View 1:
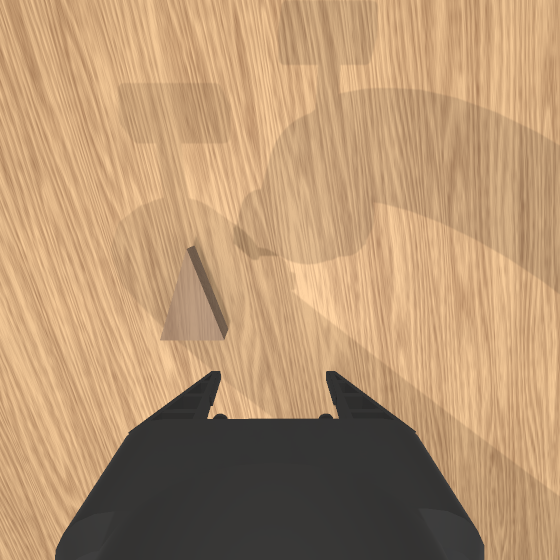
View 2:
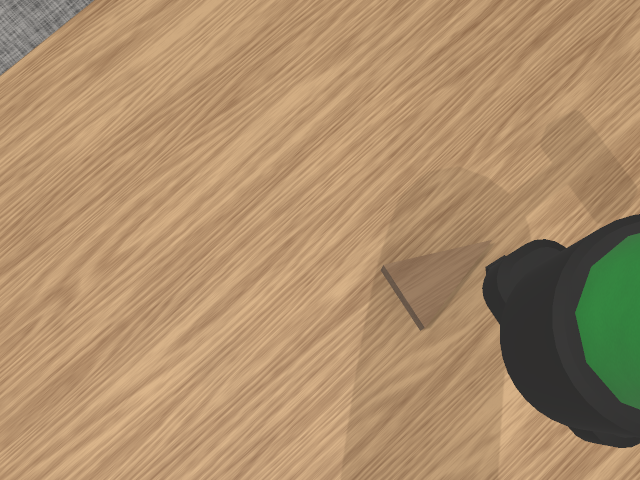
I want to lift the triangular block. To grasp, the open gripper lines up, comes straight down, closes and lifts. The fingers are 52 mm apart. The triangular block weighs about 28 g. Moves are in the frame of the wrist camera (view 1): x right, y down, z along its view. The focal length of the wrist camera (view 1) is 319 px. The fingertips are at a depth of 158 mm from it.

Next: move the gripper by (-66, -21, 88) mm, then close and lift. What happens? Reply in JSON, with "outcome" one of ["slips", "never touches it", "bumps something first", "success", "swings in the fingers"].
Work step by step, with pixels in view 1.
Open fingertips: (156, 313) and (224, 313)
Their height above the table: 31 mm
Way in: clear.
Between the pads: nothing. They close 6 mm short of it.
Answer: {"outcome": "never touches it"}
